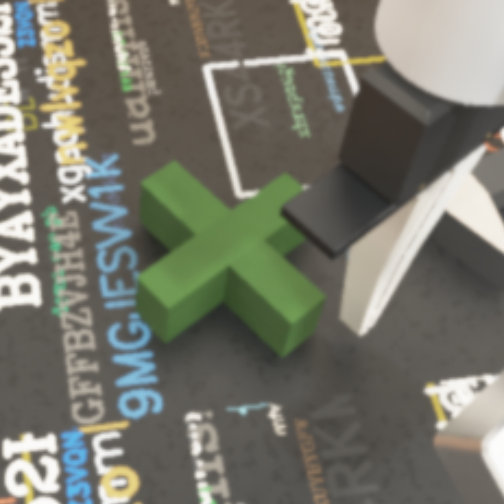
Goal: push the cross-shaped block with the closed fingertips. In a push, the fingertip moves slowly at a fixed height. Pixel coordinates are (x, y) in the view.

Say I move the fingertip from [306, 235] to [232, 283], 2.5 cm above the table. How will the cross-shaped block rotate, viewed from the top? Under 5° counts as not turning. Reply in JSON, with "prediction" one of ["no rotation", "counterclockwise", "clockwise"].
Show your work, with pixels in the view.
In the view, it goes mostly left.
The center of mass is at [226, 256]. Projected to the push's height, it's at [228, 243].
The push's line passes below the center of mass.
Pushing left, below the center of mass, turns it clockwise.
Answer: {"prediction": "clockwise"}
